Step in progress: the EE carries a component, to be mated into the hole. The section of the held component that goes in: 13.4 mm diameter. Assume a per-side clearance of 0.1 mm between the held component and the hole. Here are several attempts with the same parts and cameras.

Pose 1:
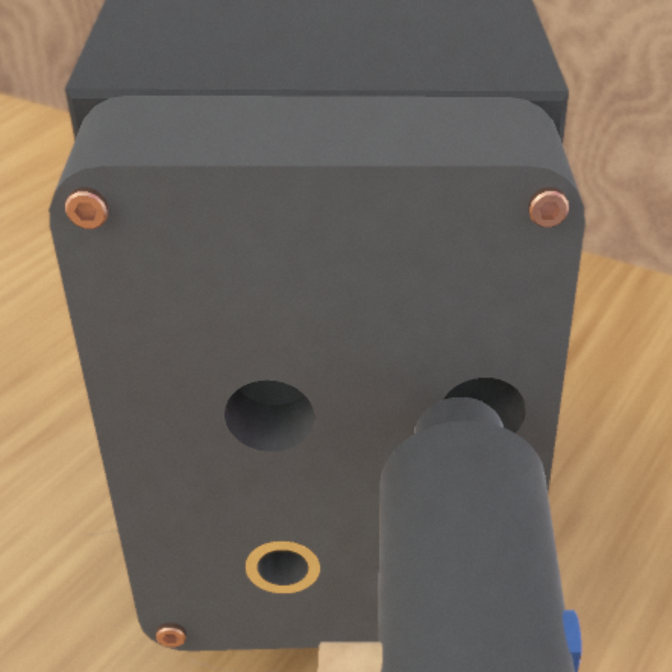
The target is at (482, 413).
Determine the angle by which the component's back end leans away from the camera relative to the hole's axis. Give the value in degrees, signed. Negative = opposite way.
1

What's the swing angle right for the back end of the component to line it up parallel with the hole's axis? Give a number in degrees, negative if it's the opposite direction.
2

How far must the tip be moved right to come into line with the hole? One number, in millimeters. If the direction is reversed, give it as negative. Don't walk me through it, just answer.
3.9

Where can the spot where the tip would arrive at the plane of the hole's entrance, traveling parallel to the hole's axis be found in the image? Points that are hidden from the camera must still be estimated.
(455, 407)

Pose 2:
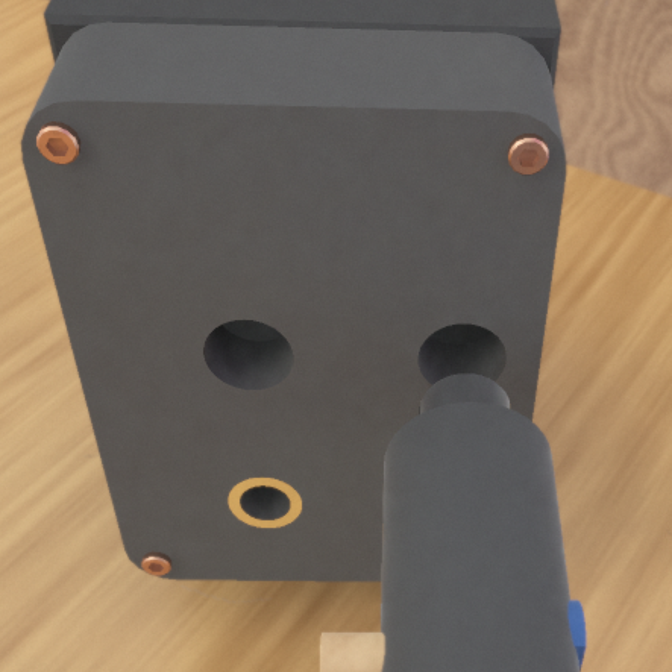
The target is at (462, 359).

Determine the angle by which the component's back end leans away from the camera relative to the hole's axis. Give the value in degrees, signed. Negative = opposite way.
0

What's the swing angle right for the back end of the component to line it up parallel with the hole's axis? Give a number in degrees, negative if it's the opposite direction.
0

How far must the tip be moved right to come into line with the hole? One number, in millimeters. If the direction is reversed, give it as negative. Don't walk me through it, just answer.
0.0

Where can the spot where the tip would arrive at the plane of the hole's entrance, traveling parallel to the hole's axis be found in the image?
(462, 359)

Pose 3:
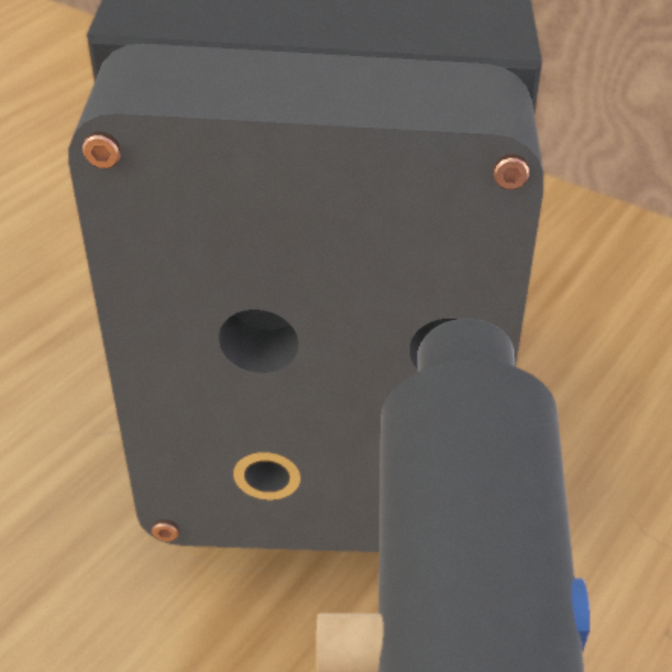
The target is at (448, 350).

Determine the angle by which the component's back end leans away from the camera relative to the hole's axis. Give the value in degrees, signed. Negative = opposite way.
9

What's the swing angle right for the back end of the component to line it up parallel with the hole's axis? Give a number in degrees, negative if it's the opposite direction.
0

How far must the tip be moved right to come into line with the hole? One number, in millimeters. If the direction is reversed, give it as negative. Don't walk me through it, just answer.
-2.6

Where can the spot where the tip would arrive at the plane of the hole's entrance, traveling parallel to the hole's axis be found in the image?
(458, 231)

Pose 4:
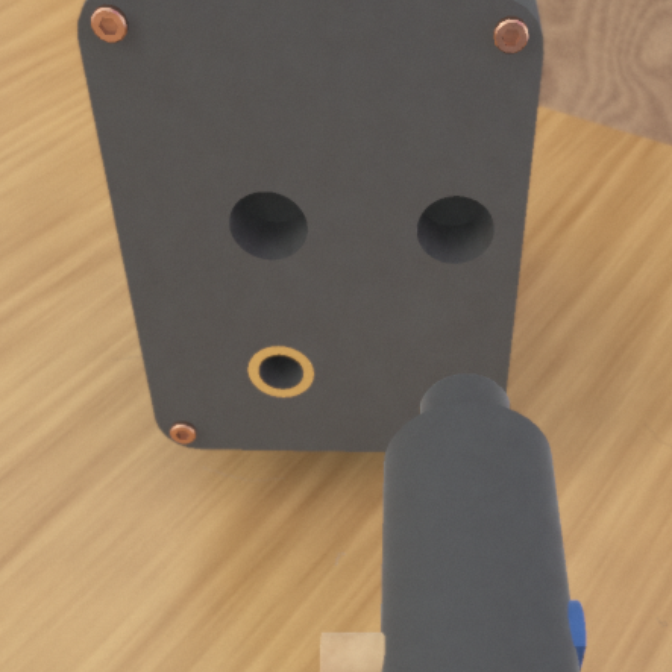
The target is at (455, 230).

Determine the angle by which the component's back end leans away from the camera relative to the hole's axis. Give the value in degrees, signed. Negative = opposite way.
0

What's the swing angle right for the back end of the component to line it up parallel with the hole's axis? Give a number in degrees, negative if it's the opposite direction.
0

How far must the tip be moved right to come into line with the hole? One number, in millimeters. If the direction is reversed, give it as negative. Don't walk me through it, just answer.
0.0

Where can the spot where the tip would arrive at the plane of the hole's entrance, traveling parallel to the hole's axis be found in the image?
(455, 230)

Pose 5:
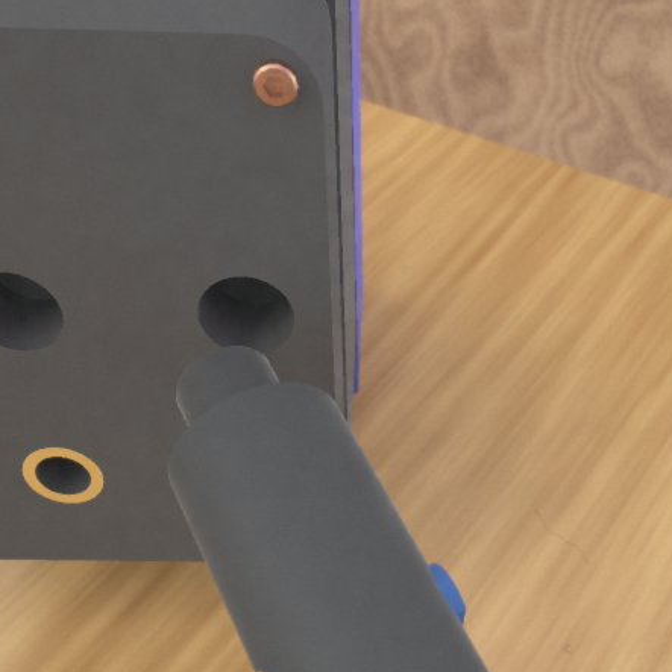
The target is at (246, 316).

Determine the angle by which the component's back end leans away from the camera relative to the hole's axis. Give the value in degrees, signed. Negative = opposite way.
3

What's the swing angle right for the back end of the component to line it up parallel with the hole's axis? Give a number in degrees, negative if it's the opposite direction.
-27

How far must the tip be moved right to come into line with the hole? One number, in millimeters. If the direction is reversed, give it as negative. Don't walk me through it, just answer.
1.8

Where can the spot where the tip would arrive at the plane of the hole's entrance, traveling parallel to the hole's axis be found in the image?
(233, 316)

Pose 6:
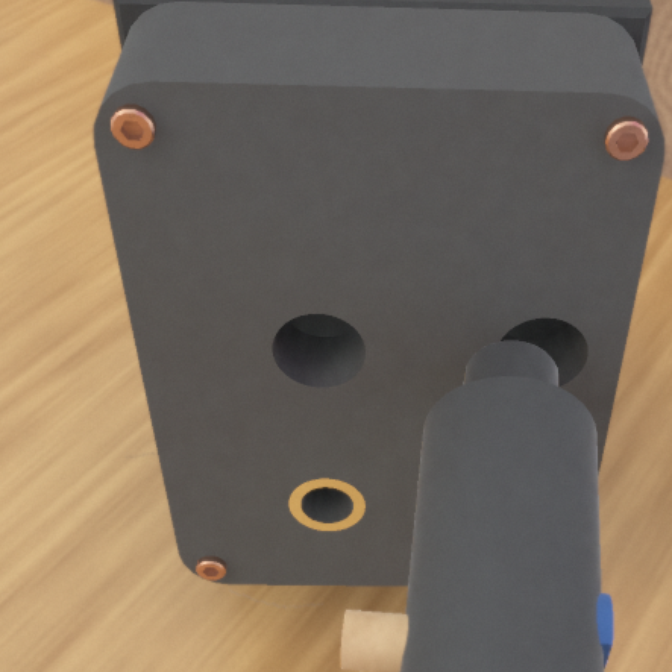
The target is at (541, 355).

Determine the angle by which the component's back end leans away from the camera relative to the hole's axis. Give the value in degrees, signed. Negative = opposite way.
5

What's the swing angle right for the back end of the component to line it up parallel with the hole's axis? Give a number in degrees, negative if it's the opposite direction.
6

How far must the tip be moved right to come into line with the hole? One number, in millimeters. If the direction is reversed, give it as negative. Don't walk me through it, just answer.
4.6

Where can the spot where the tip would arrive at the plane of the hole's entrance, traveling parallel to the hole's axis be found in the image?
(508, 346)

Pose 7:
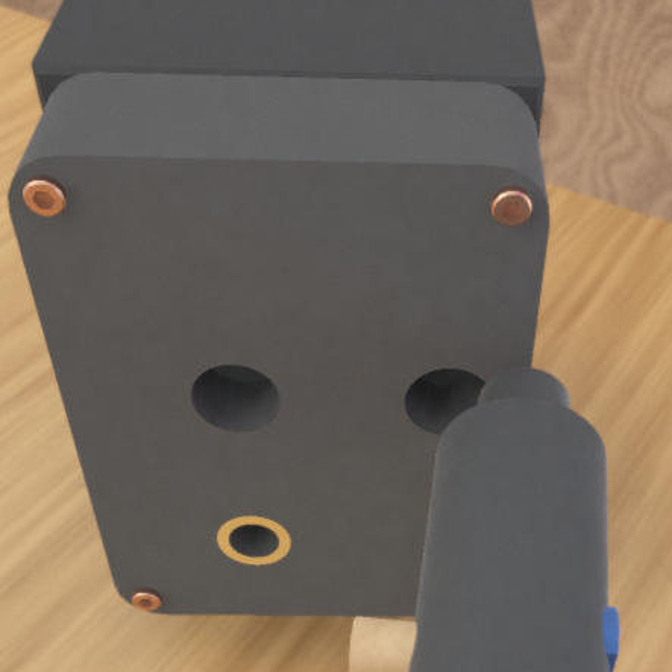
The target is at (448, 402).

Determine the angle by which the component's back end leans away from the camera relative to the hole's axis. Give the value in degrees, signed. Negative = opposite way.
1

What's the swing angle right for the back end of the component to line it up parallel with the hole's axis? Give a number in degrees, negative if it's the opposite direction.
6

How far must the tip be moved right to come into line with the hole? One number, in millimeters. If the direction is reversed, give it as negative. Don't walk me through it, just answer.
-11.4

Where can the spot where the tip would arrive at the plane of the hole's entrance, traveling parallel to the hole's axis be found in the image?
(520, 368)

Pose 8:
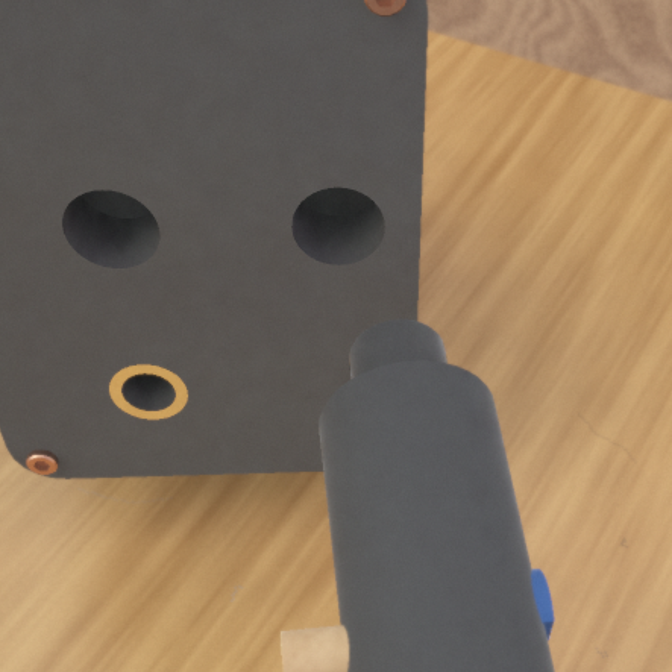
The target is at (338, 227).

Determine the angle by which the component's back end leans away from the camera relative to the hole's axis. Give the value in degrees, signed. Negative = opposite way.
5

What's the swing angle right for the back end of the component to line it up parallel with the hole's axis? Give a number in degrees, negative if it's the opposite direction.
-4

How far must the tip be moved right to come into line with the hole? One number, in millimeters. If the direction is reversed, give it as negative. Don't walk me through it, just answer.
-7.3

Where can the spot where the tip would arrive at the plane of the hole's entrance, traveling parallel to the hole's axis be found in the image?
(388, 253)
